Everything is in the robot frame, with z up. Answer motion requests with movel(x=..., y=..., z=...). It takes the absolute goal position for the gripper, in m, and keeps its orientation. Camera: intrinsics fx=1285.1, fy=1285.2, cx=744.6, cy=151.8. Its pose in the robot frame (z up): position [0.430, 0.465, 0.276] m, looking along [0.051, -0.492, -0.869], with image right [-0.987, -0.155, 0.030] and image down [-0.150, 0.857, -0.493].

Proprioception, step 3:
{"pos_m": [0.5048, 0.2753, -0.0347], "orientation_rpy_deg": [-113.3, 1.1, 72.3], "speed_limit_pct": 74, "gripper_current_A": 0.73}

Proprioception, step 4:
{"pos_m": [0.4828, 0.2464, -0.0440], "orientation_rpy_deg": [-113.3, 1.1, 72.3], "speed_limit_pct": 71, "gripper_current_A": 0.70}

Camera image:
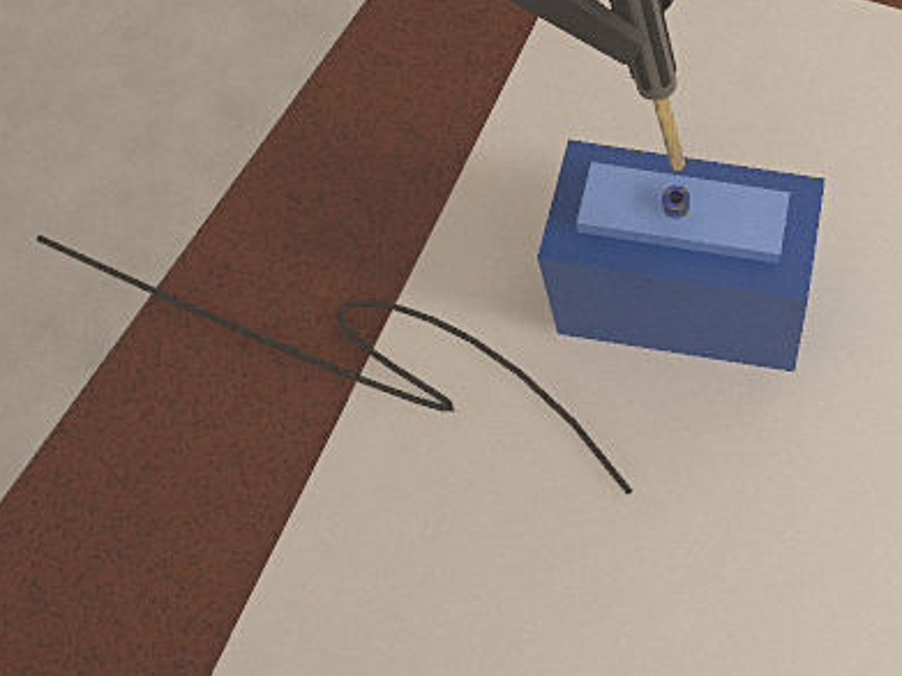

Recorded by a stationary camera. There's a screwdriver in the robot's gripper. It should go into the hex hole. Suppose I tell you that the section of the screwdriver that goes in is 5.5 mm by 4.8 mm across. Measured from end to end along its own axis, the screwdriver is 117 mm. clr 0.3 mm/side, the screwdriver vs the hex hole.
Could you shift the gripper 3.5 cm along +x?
movel(x=0.5178, y=0.2464, z=-0.0440)

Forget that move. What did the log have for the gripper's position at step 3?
[0.5048, 0.2753, -0.0347]

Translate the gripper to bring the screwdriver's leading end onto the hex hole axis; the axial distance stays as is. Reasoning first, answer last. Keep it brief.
Now at [0.4828, 0.2464, -0.0440]
Move by [0.0011, 0.0005, 0.0000]
x: 0.4828 + 0.0011 = 0.4839
y: 0.2464 + 0.0005 = 0.2469
z: -0.0440 + 0.0000 = -0.0440
Answer: movel(x=0.4839, y=0.2469, z=-0.0440)
